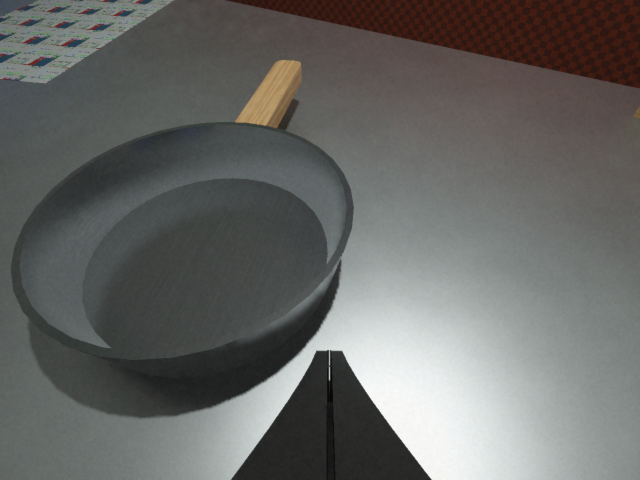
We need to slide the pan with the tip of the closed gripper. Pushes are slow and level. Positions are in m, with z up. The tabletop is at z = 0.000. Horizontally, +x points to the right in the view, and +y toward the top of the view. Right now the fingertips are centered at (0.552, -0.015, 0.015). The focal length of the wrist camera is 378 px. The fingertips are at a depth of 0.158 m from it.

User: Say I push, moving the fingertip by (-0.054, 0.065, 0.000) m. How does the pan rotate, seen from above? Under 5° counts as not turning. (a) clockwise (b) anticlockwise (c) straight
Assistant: c

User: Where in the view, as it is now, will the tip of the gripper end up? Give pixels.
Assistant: (227, 250)
